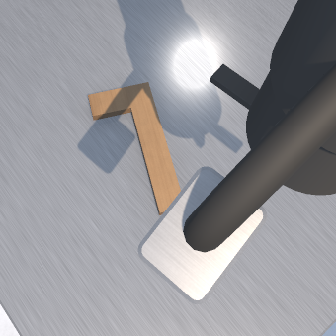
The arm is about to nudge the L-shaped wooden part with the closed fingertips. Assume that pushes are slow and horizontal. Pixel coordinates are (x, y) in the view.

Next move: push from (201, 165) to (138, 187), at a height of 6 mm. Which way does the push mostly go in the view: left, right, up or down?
left

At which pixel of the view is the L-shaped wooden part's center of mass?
(143, 135)

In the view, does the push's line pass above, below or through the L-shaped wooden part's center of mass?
Below it

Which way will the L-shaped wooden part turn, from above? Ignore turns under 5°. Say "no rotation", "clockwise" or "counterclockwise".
clockwise
